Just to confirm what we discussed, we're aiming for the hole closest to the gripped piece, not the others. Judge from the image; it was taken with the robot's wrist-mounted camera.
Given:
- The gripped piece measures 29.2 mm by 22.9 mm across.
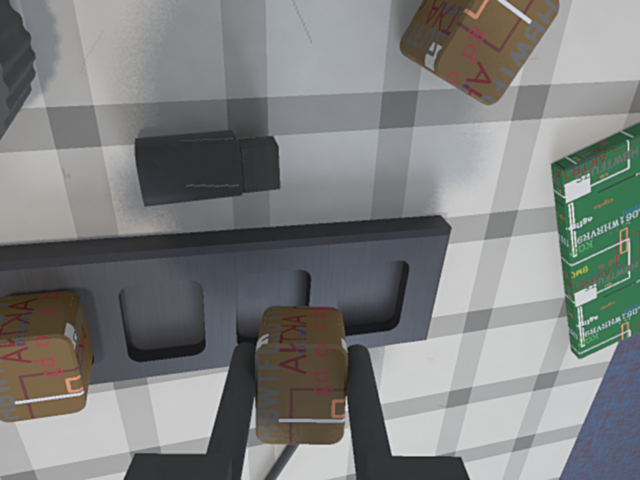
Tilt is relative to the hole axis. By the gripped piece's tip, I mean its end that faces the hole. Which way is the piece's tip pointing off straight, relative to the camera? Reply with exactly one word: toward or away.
away

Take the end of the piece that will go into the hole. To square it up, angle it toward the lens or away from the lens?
Toward the lens

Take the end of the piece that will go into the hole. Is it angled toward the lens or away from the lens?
Away from the lens

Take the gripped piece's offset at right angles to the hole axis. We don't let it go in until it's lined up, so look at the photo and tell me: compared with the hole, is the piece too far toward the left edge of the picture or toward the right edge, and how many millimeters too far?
Toward the right edge, 5 mm

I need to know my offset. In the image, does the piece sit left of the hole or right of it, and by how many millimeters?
Right of it, 5 mm

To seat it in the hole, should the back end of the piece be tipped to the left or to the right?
right

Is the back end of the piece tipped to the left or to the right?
left
